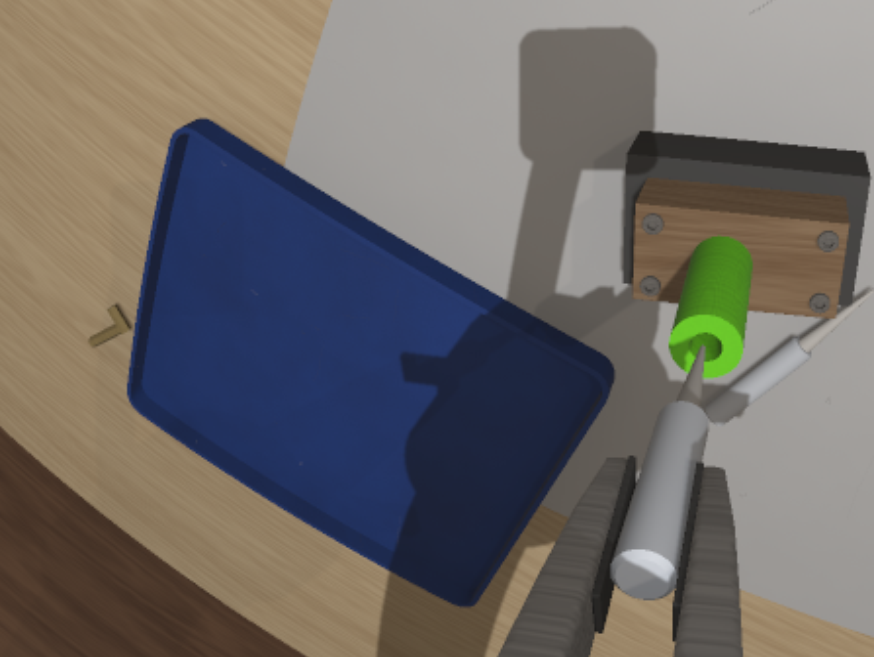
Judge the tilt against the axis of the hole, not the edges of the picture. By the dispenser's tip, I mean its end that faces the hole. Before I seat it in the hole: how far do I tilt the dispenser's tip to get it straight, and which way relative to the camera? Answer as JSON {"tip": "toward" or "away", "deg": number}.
{"tip": "toward", "deg": 5}
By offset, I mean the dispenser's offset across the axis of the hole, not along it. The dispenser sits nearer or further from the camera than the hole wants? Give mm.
Nearer, 6 mm.
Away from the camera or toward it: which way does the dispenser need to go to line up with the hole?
away
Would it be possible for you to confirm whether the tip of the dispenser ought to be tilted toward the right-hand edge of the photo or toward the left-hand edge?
It ought to be tilted toward the left-hand edge.
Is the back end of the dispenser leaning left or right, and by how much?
Left, 2°
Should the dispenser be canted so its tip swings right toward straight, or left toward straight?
Left
